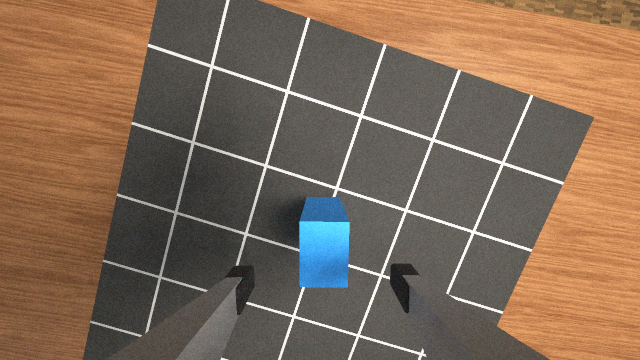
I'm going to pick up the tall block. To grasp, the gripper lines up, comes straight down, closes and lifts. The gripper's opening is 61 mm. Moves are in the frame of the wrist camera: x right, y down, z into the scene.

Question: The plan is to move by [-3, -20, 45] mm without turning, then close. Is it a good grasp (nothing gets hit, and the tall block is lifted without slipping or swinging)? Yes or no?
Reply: Yes

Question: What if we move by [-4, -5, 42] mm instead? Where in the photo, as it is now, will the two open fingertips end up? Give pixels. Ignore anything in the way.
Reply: [268, 239] and [363, 238]
